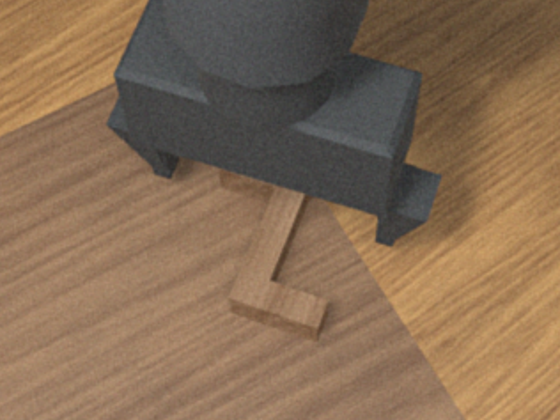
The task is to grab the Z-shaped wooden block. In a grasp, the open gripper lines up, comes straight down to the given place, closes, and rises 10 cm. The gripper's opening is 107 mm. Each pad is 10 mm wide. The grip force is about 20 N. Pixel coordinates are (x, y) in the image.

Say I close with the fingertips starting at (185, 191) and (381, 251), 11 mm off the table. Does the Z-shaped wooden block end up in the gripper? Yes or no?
Yes
